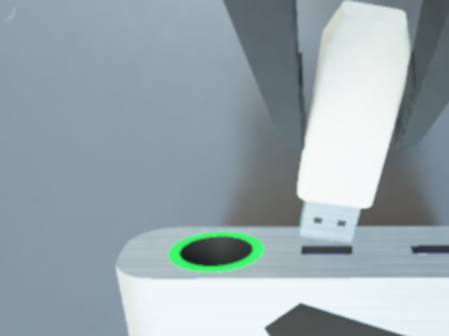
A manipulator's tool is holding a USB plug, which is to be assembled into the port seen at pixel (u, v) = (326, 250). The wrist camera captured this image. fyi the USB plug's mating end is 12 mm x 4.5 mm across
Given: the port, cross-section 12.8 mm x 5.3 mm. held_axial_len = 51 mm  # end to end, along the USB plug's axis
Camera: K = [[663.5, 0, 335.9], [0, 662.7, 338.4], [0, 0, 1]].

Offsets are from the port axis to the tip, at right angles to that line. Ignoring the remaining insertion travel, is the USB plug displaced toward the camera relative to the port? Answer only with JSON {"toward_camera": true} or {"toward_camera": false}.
{"toward_camera": true}

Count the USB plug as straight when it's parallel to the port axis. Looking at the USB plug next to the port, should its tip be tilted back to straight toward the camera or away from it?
Its tip should be tilted back toward the camera.

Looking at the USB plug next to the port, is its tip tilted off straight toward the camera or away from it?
Its tip is tilted off away from the camera.

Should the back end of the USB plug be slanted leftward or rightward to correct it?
It should be slanted leftward.

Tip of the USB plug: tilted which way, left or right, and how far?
10° to the left
